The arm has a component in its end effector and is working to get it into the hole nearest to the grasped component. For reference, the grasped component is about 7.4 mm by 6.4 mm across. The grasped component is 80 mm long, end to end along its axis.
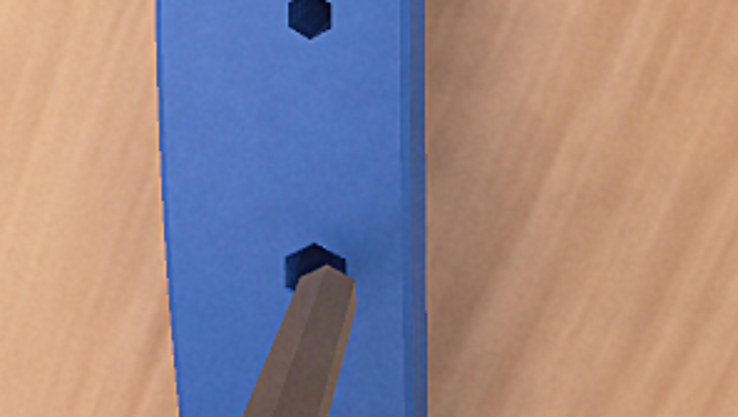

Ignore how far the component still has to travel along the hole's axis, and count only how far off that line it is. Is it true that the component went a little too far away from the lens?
No
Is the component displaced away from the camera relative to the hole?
No
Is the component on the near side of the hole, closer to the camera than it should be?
Yes
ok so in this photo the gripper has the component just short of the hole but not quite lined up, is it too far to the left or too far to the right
too far to the right
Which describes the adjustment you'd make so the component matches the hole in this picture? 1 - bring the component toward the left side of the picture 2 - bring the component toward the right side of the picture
1
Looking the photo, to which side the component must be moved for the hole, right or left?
Left
